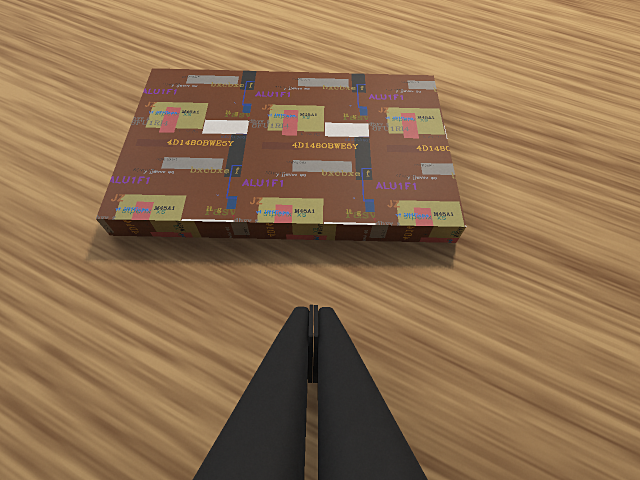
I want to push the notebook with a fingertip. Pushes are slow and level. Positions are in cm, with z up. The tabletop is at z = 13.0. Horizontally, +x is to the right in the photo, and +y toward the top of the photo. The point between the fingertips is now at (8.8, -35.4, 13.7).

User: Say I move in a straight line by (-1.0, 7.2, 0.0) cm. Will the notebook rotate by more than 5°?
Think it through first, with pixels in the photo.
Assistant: The push goes from (313, 325) to (291, 159).
In the photo, it goes mostly up.
The center of mass is at (289, 146).
The push's line passes through the center of mass.
Pushing up, through the center of mass, slides it with almost no turn.
Answer: No.

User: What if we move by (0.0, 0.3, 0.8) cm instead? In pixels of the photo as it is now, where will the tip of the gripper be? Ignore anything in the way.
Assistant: (313, 308)
